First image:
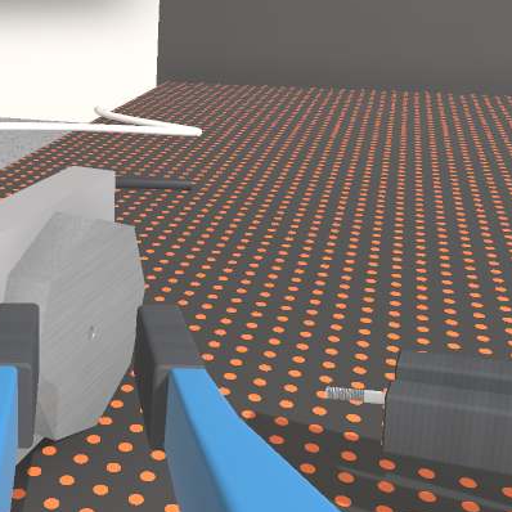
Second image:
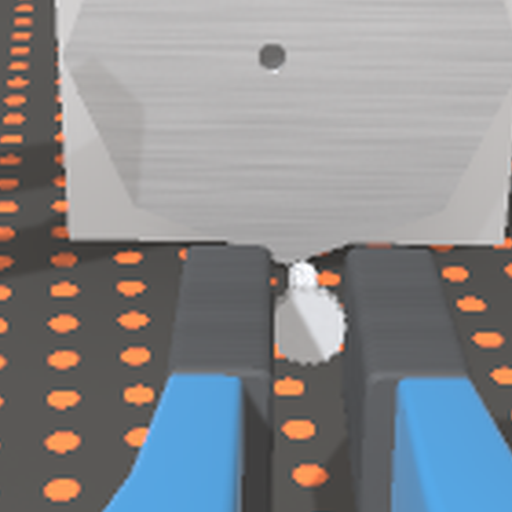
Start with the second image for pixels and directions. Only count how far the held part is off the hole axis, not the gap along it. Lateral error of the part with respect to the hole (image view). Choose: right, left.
Right
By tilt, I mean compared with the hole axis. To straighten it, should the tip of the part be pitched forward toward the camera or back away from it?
The tip should be pitched forward toward the camera.
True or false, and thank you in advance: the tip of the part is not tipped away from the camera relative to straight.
False
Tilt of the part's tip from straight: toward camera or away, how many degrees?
Away, 11°
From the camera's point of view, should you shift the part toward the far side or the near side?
The near side
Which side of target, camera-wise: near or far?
Far.
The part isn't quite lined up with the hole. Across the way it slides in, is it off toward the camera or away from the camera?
away
